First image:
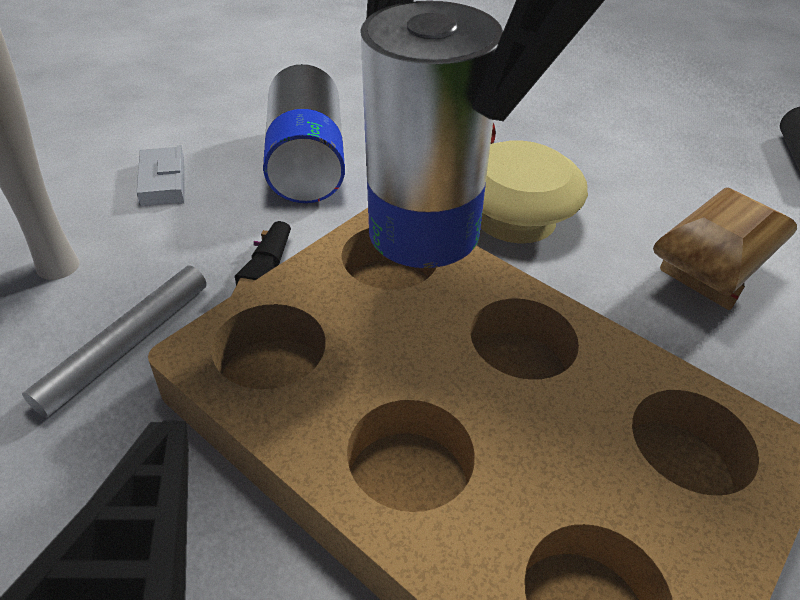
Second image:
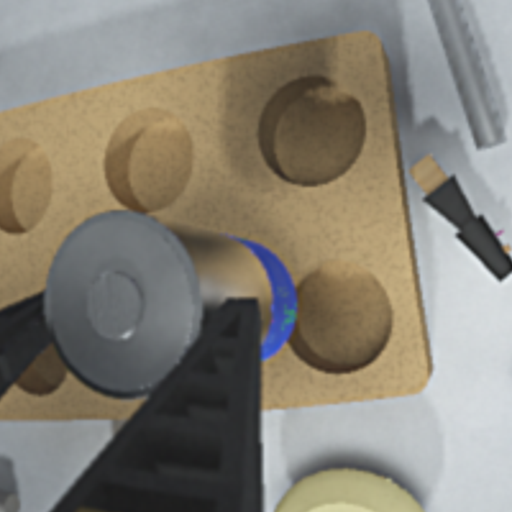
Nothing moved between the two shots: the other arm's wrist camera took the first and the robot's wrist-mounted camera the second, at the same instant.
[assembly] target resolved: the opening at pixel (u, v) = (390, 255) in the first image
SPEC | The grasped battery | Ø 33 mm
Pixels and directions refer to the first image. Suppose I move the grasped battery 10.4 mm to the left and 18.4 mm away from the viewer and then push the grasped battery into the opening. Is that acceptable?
Not yet. Tilt the grasped battery's tail end 3° to the right, pivoting on its leading end. Then make that move, and guide it straight in.

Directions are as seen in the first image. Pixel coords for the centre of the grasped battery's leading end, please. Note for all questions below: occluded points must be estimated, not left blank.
[424, 230]

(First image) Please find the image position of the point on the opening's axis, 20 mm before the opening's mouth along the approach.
[392, 209]

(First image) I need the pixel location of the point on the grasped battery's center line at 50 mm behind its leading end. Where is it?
[430, 73]

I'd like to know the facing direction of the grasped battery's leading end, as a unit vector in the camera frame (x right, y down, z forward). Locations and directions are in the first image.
[0.00, 0.69, 0.72]

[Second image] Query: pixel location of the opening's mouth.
[335, 317]

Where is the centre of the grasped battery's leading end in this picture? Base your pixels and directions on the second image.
[236, 302]

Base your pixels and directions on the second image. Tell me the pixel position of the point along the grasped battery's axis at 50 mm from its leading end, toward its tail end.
[145, 304]

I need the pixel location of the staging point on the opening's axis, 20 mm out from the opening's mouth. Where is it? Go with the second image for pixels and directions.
[318, 324]

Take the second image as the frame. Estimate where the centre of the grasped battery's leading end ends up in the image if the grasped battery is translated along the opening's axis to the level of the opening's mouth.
[268, 297]

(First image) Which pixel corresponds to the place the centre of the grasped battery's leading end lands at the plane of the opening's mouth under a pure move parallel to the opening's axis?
[418, 294]

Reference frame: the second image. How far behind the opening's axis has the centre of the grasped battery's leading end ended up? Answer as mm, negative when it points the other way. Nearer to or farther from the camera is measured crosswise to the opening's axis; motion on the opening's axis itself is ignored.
18.2

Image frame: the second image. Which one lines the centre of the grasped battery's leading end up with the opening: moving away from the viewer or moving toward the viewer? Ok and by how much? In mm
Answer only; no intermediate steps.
toward, 18.2 mm
